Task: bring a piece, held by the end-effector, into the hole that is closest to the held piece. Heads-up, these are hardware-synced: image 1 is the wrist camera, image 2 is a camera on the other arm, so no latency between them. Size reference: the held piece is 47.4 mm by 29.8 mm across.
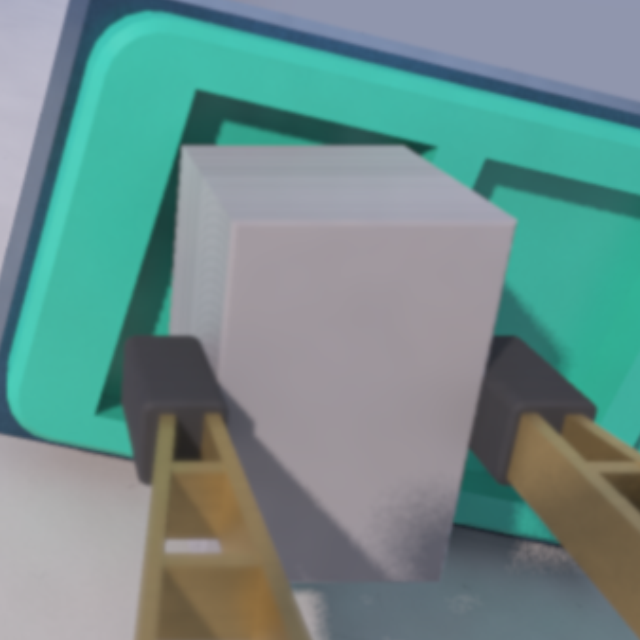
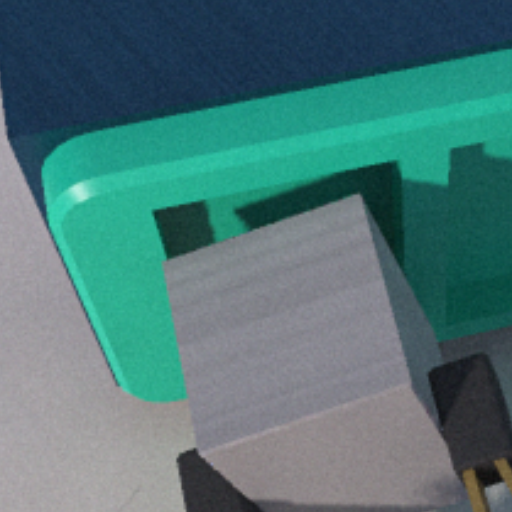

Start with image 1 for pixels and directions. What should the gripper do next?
Turn the piece 13.3 deg clockwise, as seen from its tail end. Then guide it straight in.
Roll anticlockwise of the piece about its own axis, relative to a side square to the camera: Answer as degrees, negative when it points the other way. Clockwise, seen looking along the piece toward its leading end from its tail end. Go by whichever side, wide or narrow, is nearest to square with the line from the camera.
-34.2
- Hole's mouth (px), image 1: [256, 288]
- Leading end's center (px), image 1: [273, 303]
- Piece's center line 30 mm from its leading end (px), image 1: [343, 414]
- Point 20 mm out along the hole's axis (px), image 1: [295, 352]
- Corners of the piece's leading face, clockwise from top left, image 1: [181, 144], [401, 144], [354, 443], [160, 443]
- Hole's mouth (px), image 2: [293, 279]
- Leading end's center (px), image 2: [309, 298]
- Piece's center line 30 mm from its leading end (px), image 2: [352, 472]
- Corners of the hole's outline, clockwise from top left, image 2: [151, 210], [401, 158], [406, 334], [205, 380]
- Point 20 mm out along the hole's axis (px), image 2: [320, 392]
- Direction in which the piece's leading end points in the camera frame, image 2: [-0.25, -0.85, 0.46]
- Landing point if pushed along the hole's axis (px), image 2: [305, 278]
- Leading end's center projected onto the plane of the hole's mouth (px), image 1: [266, 293]
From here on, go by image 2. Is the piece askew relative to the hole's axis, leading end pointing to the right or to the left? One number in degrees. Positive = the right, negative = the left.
0.0
